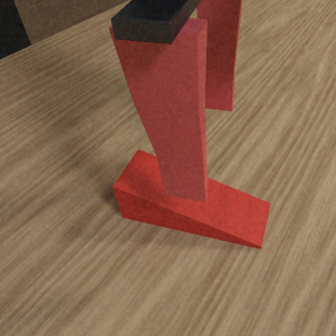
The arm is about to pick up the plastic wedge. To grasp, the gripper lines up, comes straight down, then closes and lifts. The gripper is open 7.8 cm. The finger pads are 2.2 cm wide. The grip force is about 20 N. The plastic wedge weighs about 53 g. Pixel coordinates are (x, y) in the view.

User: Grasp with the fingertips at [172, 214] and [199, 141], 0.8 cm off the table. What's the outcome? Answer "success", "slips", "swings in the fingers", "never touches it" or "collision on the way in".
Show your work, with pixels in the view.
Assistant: Way in: a finger hits the plastic wedge at [153, 196].
Answer: collision on the way in
